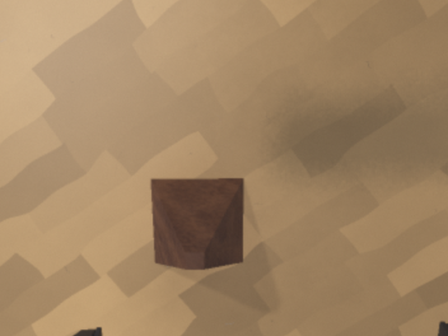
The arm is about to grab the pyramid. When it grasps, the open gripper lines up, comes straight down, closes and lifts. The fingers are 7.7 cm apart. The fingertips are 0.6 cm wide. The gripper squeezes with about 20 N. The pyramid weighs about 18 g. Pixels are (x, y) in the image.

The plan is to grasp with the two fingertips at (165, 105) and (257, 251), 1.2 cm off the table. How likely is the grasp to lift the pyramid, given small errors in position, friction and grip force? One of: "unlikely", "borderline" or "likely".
unlikely
